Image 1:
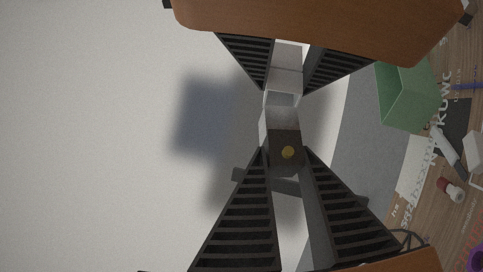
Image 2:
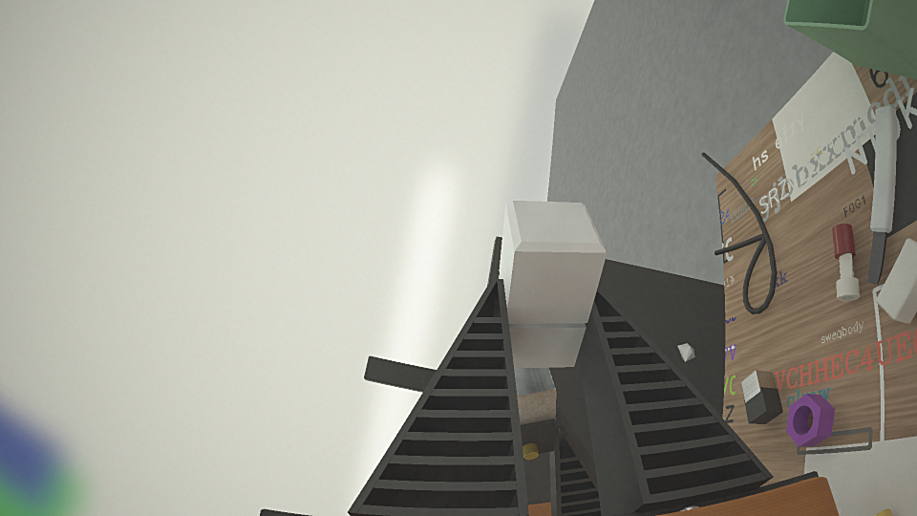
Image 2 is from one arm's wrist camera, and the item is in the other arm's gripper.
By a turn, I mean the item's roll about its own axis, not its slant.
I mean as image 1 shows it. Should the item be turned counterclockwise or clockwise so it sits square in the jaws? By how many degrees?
Counterclockwise, 5°
